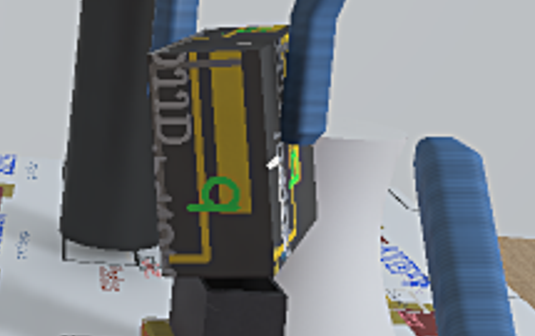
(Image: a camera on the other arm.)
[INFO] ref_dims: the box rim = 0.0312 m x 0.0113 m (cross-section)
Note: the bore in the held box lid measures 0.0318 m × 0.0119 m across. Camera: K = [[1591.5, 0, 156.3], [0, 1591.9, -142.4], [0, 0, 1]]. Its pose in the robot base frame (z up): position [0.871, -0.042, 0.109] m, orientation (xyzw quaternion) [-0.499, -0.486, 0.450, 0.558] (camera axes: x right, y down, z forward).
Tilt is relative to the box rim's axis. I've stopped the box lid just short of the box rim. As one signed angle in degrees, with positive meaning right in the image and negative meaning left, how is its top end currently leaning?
-9°
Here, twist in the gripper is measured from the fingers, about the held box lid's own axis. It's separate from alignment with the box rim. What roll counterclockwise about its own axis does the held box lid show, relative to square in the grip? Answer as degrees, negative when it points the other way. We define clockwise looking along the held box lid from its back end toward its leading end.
32
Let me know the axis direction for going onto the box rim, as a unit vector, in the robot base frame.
[0.00, 0.00, -1.00]
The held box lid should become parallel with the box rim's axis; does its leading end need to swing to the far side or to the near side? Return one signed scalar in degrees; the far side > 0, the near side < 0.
-1
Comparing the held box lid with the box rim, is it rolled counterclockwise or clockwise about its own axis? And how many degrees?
clockwise, 22°
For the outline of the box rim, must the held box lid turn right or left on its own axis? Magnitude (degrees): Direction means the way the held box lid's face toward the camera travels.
right, 22°
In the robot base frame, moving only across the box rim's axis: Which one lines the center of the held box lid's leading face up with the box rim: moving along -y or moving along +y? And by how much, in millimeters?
-y, 2 mm
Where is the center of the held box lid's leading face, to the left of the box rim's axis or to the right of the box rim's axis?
right
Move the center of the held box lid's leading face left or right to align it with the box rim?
left
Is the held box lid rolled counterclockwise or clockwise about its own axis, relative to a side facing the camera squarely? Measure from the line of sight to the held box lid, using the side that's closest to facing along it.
clockwise
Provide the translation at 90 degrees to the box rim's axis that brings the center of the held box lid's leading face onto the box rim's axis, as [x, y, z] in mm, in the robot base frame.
[0.0, -2.1, 0.0]
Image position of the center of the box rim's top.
(228, 267)
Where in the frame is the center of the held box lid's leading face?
(245, 247)
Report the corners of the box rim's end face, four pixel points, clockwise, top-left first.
(176, 240), (247, 245), (288, 296), (207, 291)
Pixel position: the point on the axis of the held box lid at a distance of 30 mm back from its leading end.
(231, 42)
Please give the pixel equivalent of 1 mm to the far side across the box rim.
1.5
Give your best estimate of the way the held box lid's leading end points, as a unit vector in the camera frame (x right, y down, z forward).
[0.07, 1.00, -0.02]
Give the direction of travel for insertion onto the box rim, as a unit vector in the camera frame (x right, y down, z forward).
[-0.09, 1.00, -0.03]
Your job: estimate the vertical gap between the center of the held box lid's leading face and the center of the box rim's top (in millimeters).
3 mm
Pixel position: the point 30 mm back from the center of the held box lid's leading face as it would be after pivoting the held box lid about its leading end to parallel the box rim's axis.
(263, 43)
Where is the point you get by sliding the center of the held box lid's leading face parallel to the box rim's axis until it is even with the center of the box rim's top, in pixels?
(243, 268)
